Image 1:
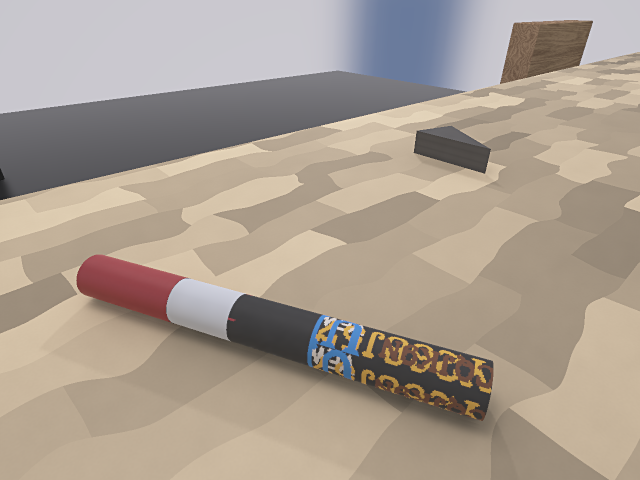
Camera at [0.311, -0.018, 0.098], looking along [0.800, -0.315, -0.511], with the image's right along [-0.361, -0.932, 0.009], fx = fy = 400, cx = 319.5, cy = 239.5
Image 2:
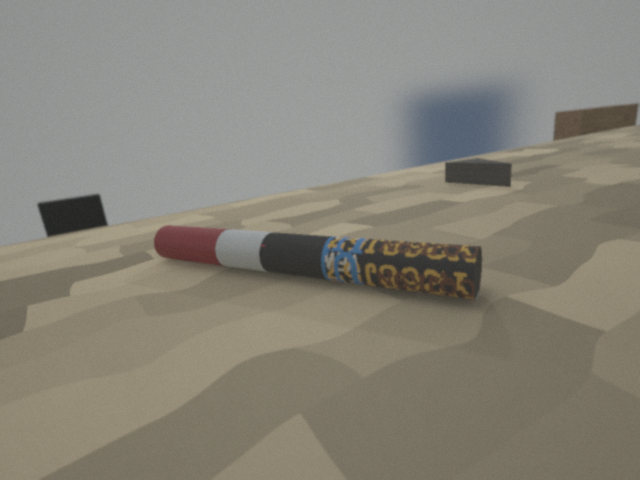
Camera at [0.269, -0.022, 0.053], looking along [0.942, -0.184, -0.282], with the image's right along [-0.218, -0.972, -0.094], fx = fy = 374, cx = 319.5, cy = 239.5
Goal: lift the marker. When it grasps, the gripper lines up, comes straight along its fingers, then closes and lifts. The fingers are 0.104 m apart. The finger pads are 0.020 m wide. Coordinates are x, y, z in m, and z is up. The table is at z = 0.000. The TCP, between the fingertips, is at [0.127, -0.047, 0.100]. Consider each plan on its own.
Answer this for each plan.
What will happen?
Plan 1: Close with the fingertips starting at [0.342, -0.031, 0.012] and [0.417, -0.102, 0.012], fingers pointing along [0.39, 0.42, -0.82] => It's held firmly, and lifts cleanly.
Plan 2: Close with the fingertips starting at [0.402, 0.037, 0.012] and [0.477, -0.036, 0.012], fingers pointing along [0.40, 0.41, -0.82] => It's held firmly, and lifts cleanly.
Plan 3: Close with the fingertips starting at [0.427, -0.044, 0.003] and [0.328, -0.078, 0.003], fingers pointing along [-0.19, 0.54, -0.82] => A finger hits the table on the way in.
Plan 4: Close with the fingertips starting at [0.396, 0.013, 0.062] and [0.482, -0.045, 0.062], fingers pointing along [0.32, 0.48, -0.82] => The fingers miss it, and close on air.
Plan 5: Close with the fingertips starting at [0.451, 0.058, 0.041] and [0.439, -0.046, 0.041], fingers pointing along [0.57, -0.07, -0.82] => The fingers miss it, and close on air.
